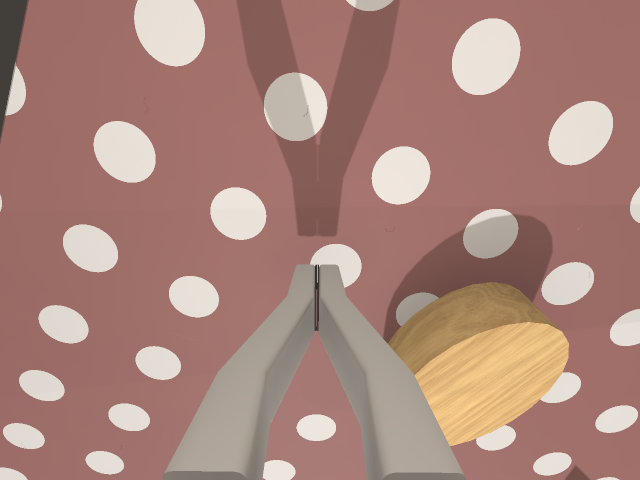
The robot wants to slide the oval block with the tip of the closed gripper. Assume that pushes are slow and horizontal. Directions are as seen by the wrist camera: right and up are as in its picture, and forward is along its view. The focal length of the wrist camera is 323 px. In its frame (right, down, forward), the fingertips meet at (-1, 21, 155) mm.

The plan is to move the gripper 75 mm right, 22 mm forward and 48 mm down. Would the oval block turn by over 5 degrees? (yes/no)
no
